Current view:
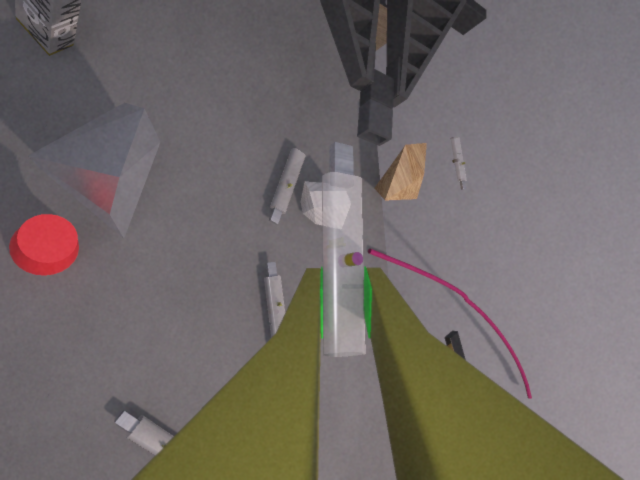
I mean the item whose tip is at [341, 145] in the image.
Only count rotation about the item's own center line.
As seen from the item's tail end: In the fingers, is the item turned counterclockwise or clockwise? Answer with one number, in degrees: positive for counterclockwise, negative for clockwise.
-31

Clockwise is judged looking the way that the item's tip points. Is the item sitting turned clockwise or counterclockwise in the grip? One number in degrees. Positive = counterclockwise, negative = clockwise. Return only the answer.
-31

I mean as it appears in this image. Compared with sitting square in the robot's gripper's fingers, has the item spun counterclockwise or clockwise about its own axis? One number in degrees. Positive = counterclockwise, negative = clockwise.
-31

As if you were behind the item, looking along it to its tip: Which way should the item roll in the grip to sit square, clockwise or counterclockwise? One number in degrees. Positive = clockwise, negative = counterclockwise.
-31
